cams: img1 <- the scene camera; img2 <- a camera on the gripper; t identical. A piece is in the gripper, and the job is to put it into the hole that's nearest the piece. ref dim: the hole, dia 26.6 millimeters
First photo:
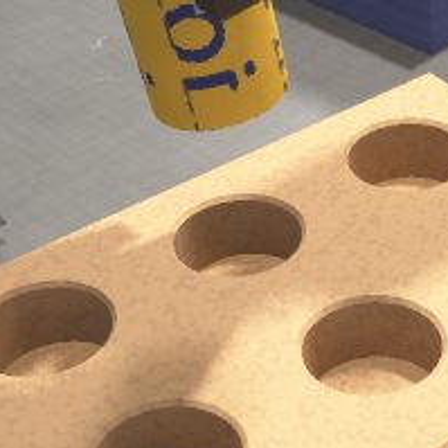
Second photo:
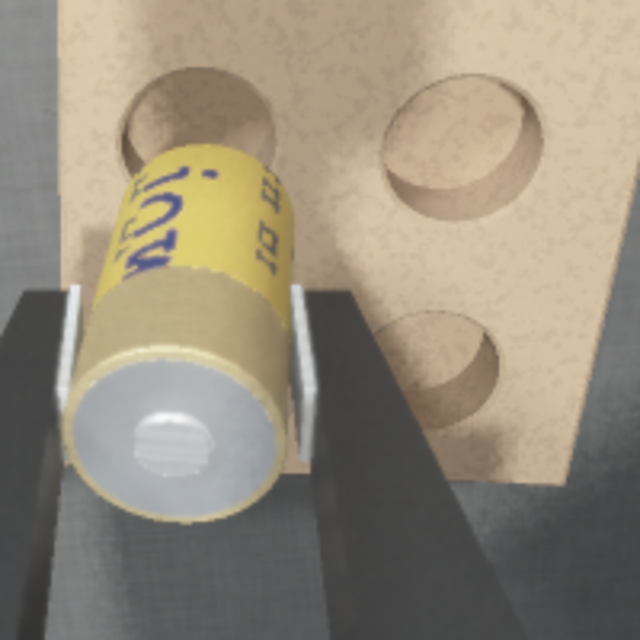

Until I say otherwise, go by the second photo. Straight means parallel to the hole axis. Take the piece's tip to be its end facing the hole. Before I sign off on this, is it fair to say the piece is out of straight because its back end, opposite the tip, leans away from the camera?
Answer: Yes
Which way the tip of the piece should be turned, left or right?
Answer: It should be turned to the left.
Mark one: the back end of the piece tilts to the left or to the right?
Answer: left
